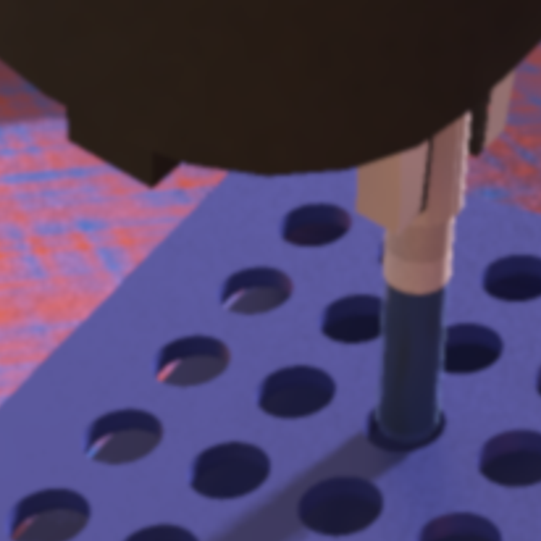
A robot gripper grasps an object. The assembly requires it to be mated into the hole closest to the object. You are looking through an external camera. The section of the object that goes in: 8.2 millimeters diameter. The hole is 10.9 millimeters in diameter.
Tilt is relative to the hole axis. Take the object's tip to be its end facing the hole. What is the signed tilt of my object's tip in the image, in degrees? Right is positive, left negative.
-8°

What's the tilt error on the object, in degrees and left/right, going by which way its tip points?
8° left

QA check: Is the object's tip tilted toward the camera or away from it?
The tip is tilted 2° away from the camera.

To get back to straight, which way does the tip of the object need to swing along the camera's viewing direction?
Toward the camera
